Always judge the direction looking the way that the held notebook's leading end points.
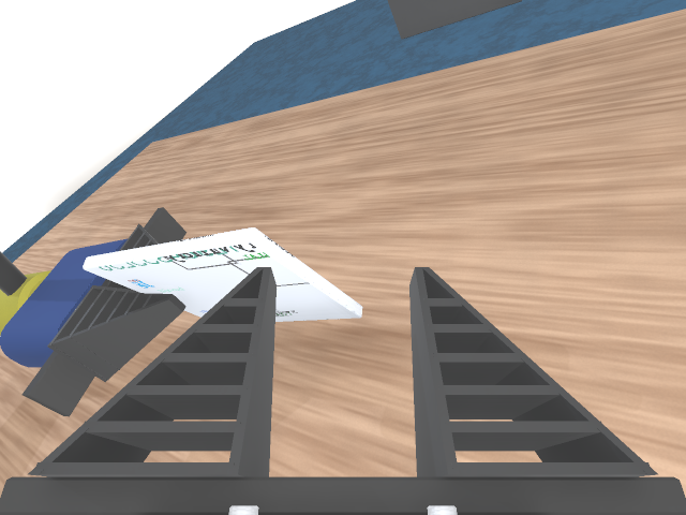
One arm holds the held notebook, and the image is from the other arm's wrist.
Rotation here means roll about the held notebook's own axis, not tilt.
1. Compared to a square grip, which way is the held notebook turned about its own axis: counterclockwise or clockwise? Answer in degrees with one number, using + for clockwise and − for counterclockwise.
+17
